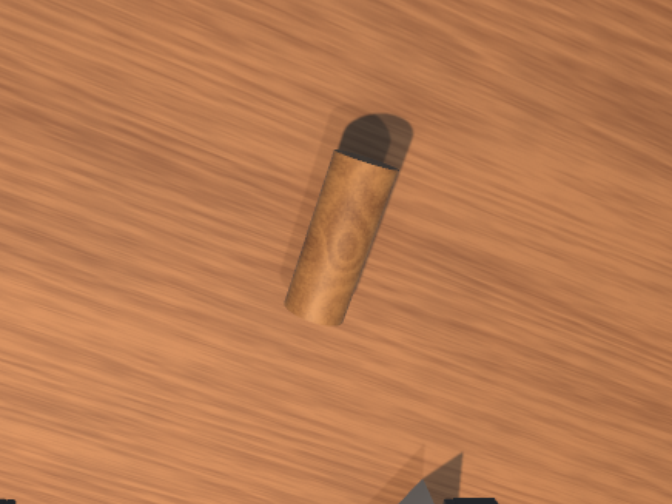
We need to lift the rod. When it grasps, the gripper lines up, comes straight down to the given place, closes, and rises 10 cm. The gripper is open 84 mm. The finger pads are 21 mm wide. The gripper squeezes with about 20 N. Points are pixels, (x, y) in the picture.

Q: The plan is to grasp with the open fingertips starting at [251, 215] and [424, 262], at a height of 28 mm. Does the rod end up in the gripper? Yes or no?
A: No
